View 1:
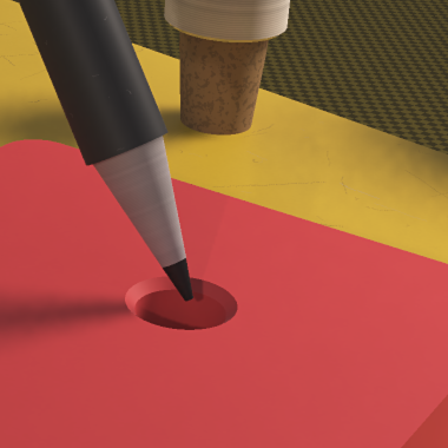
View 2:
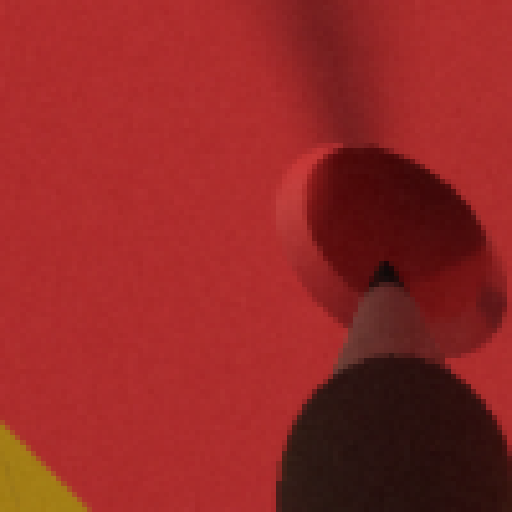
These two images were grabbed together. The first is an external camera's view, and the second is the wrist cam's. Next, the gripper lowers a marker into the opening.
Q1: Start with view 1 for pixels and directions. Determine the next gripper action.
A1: Swing the marker's back end 28° right and 18° closer to the camera, pivoting on its leading end. Move the marker 1.1 mm left. Then push it straight in.
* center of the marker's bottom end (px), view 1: (189, 299)
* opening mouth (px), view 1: (181, 302)
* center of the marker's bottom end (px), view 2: (385, 271)
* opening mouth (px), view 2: (388, 252)
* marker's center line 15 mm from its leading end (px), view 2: (391, 396)
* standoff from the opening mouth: 0.5 mm
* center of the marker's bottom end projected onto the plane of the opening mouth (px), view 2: (387, 265)
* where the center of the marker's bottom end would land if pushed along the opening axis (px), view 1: (189, 302)
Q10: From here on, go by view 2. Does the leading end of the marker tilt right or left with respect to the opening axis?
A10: left
